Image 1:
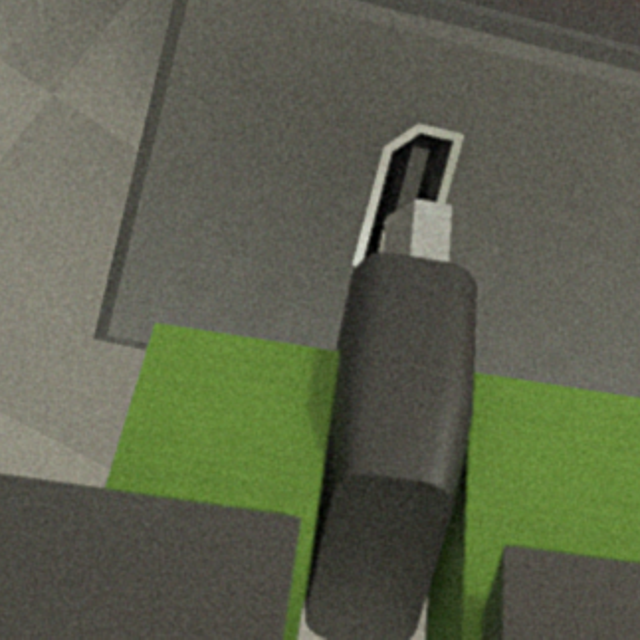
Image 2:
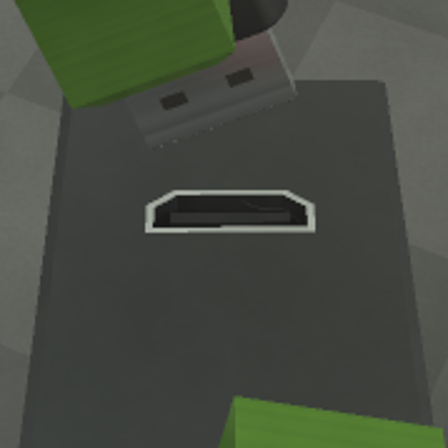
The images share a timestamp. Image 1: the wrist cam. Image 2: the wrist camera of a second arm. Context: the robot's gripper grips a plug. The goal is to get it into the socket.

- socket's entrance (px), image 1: (404, 213)
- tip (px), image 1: (405, 269)
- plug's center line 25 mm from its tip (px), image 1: (379, 536)
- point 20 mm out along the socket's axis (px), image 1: (409, 302)
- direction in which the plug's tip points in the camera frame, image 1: [-0.02, -0.52, 0.85]
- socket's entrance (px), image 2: (230, 210)
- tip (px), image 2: (222, 111)
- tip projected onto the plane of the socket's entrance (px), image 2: (222, 211)
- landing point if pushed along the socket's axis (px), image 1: (402, 222)
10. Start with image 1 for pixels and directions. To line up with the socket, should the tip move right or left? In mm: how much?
right, 0.2 mm
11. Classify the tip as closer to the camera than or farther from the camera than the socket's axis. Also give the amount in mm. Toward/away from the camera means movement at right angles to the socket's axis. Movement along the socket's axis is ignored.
farther, 0.7 mm
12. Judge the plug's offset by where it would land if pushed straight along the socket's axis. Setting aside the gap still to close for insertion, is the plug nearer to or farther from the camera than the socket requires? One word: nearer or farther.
farther
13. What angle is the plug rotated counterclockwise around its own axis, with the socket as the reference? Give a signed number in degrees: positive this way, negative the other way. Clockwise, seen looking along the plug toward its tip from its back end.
4
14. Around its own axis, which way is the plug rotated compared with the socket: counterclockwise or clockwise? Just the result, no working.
counterclockwise
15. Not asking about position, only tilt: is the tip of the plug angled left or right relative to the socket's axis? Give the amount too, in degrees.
right, 6 degrees
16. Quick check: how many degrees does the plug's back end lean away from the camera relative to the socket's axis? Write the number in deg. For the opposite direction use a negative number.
20
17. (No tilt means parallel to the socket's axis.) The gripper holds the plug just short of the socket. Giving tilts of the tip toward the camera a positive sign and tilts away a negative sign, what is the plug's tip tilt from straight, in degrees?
+20°
